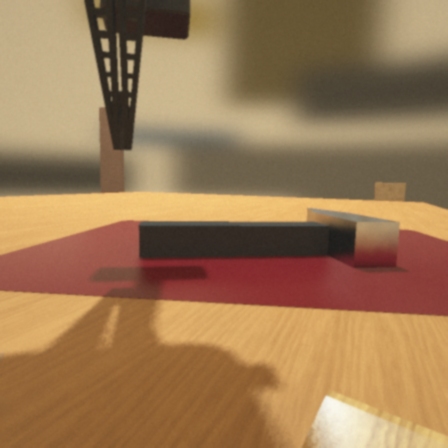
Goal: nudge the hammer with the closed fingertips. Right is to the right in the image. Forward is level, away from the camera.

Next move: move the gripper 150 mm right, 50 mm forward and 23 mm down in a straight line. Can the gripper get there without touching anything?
Yes
